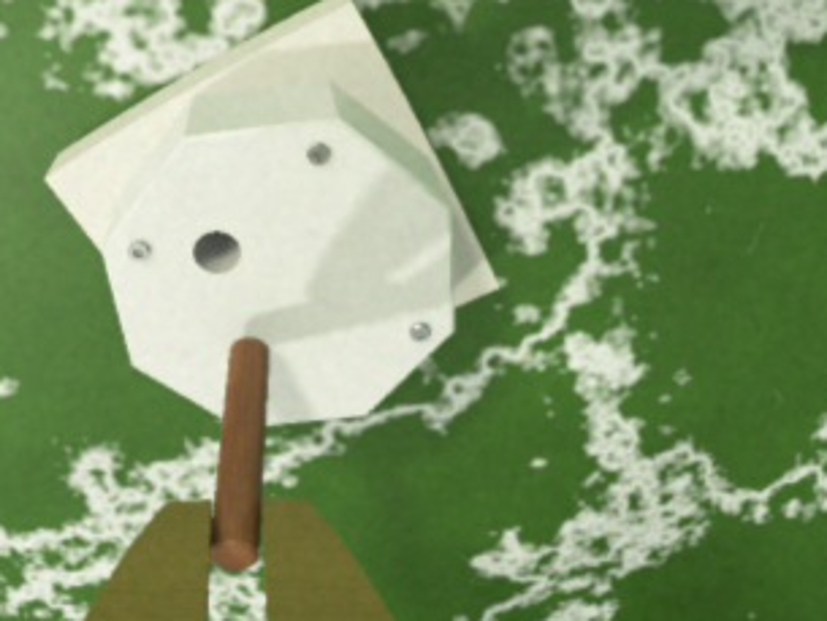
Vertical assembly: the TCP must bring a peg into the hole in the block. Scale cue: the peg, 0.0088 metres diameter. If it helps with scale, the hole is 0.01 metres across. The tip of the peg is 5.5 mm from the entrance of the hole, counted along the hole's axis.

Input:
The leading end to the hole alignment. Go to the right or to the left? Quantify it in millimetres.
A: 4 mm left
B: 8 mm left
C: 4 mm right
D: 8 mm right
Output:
B

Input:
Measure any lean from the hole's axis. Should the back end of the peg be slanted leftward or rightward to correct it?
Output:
It should be slanted rightward.

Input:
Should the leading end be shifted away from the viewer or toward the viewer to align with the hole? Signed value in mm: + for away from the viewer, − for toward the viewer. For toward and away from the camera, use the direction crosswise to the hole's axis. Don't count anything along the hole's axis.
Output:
-20

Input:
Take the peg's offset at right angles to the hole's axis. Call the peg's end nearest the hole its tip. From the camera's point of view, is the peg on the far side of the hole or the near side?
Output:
The far side

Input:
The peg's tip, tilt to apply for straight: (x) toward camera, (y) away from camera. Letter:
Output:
y

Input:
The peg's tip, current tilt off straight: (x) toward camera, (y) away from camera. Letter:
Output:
x

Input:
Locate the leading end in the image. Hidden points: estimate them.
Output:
(249, 350)

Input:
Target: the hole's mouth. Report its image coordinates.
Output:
(216, 252)

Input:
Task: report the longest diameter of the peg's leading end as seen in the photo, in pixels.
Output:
35

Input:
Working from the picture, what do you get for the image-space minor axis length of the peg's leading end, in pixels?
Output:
26

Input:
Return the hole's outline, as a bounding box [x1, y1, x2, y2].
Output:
[192, 231, 241, 273]

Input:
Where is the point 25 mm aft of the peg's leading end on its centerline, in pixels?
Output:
(243, 435)

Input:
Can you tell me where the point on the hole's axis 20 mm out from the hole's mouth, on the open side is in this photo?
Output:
(212, 300)

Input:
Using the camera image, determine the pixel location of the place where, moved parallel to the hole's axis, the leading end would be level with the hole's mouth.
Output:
(250, 336)

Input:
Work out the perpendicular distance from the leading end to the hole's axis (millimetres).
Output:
22
